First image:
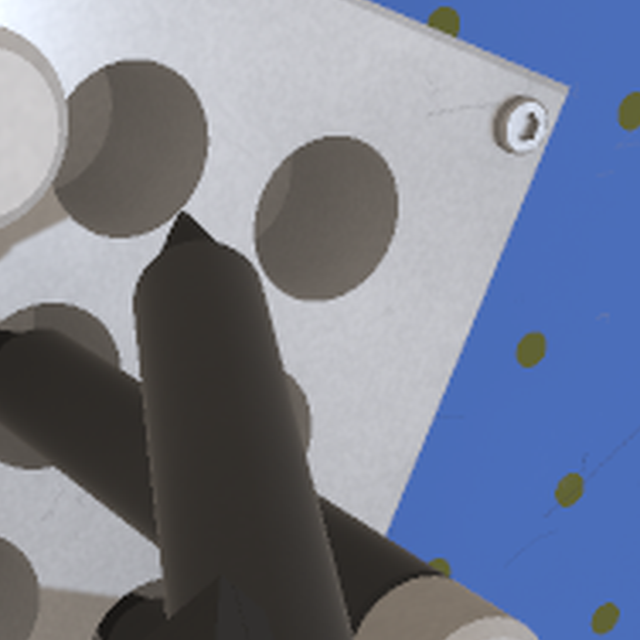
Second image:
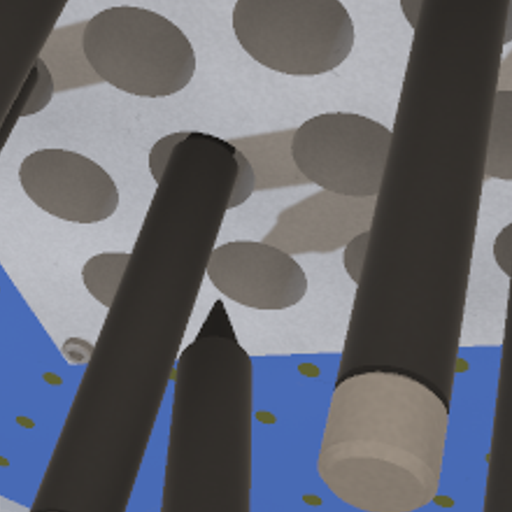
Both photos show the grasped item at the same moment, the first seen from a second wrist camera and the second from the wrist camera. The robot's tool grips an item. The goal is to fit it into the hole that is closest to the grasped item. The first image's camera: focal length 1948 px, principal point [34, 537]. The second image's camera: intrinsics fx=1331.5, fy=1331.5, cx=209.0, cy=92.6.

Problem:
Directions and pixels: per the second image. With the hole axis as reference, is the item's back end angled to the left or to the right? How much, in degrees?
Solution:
7° right
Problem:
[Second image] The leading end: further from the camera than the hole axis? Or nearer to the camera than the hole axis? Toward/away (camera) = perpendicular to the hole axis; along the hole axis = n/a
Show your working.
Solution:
The second image: leading end at [218, 302], hole at [256, 276]
The first image: leading end at [183, 216], hole at [129, 150]
Let g be the gap along the axis, d the offset away from the second image's camera, and s the offset to the right in the second image
s ≈ -4.5 mm
In the second image it looks 5.6 mm out along the axis: 0.78 g + 0.62 d + 0.01 s = 5.6
In the first image it looks 3.7 mm across the axis (down is positive): -0.87 d - 0.5 s = 3.7
Solving: g = 8.6 mm, d = -1.7 mm
Final answer: Nearer
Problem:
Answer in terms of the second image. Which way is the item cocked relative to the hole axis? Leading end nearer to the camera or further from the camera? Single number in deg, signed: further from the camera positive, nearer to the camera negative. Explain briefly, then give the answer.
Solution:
If it were straight, the item would be seen about 53° from end-on
It's seen about 30° from end-on
Its back end leans 53 - 30 = 23° nearer to the camera, so its leading end points further from the camera
Final answer: 23
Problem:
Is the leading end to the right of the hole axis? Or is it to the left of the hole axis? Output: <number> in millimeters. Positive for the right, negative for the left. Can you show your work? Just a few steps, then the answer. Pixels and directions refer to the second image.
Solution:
Leading end at [218, 302], hole at [256, 276]
Gap along the axis ≈ 8.5 mm
Pushed straight in, it lands at [231, 261]
Its miss has a component of 27.7 px to the left
Scale that way ≈ 6.2 px/mm
Offset = 27.7 / 6.2 = 4.5 mm
Final answer: -4.5
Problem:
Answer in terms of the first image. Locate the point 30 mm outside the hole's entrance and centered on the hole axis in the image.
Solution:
[296, 219]
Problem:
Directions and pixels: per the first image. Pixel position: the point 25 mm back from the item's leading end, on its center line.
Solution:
[203, 330]
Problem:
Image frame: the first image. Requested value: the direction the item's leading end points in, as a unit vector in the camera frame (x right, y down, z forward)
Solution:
[0.00, -0.51, 0.86]
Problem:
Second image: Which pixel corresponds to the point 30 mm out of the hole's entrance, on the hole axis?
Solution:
[210, 431]
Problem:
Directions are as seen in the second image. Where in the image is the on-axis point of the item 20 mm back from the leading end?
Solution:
[214, 372]
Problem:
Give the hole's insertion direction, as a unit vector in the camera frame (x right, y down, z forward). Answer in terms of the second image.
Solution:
[0.25, -0.66, 0.71]
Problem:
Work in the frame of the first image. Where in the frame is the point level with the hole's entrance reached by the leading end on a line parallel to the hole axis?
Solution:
[140, 197]
